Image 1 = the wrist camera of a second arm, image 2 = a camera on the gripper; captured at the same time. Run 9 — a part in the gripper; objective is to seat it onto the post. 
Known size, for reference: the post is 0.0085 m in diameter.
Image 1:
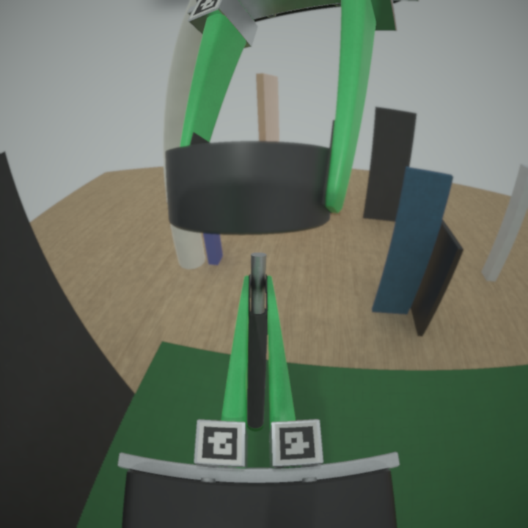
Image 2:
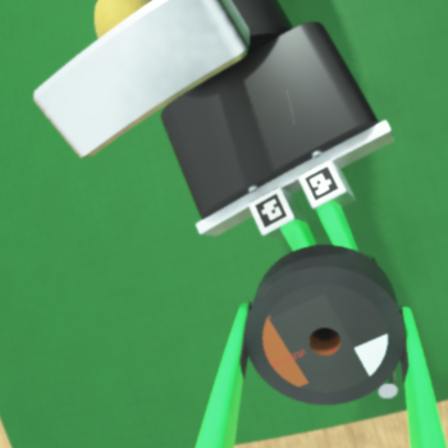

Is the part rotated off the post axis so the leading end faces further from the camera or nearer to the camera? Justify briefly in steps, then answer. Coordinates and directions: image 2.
If it were straight, the part would be seen about 30° from end-on
It's seen about 27° from end-on
Its tail end leans 30 - 27 = 3° nearer to the camera, so its leading end points further from the camera
Answer: Further
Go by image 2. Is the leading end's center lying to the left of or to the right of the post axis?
Left
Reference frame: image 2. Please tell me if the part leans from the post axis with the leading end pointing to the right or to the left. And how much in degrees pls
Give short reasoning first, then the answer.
Leading end at x=325, y=311
10 mm back along its center line: x=325, y=325
If it were straight, that would be at x=325, y=327
The difference has a component of 0.3 px to the right
At about 3.22 px/mm, that's 0.3 / 3.22 = 0.1 mm
Its tail end leans asin(0.1 / 10) = 1° that way, so its leading end points to the left
Answer: Left, 1°
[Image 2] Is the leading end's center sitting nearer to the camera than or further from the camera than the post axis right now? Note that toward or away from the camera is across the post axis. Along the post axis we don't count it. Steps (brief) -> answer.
Image 2: leading end at x=325, y=311, post at x=388, y=391
Image 1: leading end at x=249, y=217, post at x=258, y=254
Let g be the gap along the axis, d the offset away from image 2's camera, and s the offset to the right in image 2
s ≈ -20.8 mm
In image 2 it looks -28.9 mm out along the axis: 0.64 g + 0.76 d + 0.06 s = -28.9
In image 1 it looks 11.0 mm out along the axis: 0.97 g + 0.24 d + 0.1 s = 11.0
Solving: g = 28.4 mm, d = -60.3 mm
Answer: Nearer
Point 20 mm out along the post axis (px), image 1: x=259, y=217
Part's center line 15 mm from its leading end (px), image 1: x=248, y=166
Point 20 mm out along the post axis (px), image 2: x=392, y=421
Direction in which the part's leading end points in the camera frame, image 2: [0.00, -0.39, 0.92]
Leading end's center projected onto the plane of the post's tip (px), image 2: x=326, y=273
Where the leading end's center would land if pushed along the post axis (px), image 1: x=248, y=305
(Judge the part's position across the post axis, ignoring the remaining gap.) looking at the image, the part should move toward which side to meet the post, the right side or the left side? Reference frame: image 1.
the right side
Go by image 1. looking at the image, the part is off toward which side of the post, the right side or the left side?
the left side
